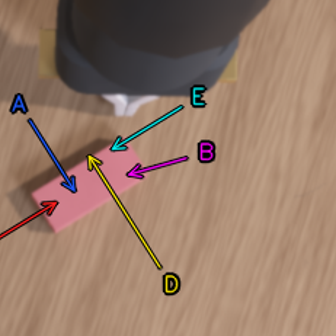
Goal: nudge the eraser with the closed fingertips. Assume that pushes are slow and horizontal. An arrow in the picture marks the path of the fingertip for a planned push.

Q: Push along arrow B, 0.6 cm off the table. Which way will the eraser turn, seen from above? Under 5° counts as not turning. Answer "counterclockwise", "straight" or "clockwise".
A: straight

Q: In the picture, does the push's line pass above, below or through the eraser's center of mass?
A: Through it

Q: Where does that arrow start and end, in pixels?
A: From (186, 158) to (129, 174)
